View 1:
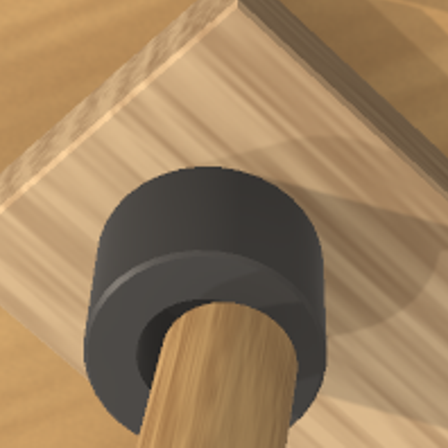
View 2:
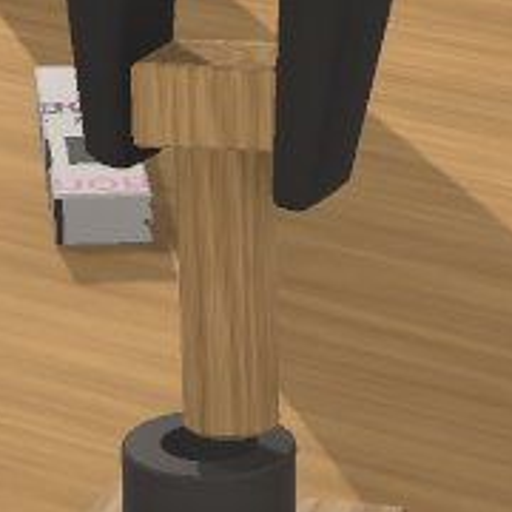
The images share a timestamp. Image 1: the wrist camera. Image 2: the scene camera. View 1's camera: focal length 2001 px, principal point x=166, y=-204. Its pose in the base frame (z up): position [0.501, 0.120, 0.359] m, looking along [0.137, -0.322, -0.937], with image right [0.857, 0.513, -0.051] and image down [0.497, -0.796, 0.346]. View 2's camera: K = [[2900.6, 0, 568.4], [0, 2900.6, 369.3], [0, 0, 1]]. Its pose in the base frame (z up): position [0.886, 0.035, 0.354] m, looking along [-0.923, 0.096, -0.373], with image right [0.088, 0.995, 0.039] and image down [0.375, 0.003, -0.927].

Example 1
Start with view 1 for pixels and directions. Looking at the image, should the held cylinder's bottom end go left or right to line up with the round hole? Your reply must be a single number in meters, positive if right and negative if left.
-0.0022
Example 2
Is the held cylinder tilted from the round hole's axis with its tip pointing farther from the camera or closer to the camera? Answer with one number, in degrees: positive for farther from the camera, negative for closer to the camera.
+2
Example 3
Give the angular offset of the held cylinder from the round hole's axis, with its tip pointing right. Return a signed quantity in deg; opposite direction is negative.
+5
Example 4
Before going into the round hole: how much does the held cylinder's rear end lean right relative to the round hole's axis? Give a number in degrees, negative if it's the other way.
-5
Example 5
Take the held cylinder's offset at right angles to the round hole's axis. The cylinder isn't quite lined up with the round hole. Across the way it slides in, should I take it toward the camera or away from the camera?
away
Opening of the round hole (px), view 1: x=204, y=357
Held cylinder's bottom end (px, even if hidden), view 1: x=230, y=356
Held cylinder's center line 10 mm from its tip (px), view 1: x=216, y=426
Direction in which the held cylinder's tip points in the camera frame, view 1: [0.14, -0.31, 0.94]
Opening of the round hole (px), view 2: x=209, y=442
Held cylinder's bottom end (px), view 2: x=231, y=427
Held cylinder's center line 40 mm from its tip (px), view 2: x=223, y=108
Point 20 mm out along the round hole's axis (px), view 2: x=207, y=291
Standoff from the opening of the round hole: 0.0024 m
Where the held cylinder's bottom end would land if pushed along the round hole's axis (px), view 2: x=231, y=445
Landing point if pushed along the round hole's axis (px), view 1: x=230, y=339
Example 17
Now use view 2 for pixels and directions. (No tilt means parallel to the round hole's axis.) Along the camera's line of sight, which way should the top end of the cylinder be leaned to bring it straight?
Toward the camera
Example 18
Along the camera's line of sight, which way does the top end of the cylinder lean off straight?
Away from the camera
